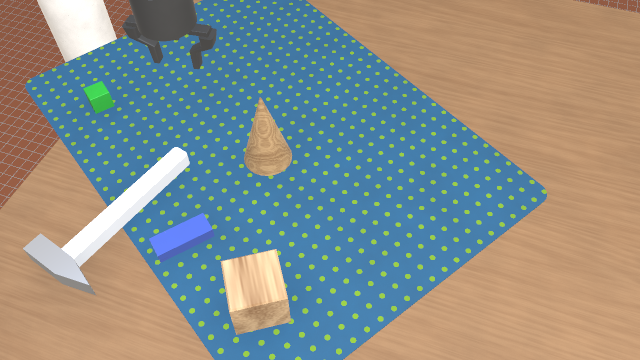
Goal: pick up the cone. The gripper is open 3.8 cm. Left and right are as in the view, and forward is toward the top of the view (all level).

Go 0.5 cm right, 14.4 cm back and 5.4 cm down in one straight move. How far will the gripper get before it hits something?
About 11.7 cm
